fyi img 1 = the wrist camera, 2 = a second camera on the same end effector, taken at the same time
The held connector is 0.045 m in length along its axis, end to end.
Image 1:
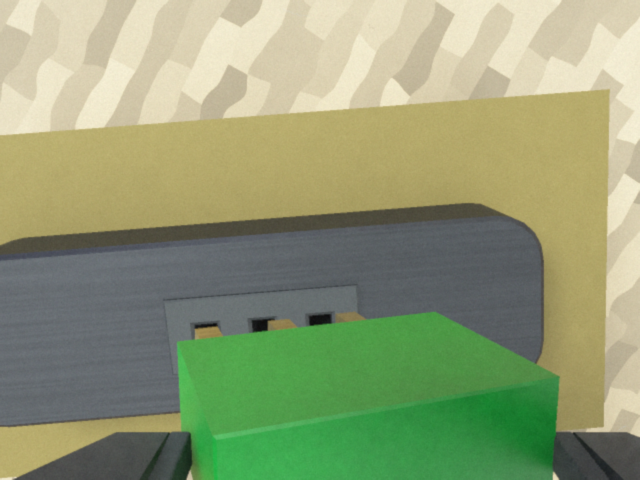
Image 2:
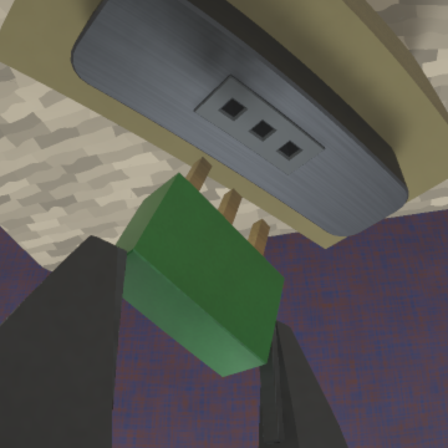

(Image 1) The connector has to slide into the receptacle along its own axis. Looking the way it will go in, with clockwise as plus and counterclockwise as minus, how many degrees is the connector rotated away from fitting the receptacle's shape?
+4°

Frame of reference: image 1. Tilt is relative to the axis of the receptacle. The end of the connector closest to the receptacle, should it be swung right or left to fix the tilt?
It should be swung right.

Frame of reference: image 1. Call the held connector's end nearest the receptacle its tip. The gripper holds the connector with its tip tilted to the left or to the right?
The tip is tilted to the left.

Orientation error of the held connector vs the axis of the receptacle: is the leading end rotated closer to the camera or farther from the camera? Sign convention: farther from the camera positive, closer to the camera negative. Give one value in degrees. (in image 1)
4

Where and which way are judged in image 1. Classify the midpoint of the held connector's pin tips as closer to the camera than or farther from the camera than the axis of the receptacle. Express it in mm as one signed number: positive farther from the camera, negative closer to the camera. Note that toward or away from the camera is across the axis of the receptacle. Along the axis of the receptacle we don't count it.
-9
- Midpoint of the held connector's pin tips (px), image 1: (278, 330)
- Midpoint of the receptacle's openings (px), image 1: (263, 331)
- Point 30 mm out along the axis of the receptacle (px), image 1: (252, 395)
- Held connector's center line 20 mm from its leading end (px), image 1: (319, 374)
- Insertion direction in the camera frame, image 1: [-0.03, -0.19, 0.98]
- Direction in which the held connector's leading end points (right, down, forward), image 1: [-0.34, -0.16, 0.93]
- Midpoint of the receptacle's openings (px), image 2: (262, 130)
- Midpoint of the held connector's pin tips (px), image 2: (233, 195)
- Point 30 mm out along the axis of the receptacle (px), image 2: (269, 203)
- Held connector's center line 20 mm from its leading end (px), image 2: (214, 243)
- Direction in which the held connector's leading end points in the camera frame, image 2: [0.24, -0.69, 0.69]
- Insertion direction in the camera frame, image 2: [0.00, -0.84, 0.54]
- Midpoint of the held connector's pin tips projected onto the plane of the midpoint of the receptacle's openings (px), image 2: (232, 138)
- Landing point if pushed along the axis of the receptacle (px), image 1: (283, 290)

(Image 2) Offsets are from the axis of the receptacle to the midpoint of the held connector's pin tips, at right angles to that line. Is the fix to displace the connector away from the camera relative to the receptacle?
No

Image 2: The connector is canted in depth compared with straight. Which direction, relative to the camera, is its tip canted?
Away from the camera

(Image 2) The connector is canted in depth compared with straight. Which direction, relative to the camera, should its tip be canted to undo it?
Toward the camera
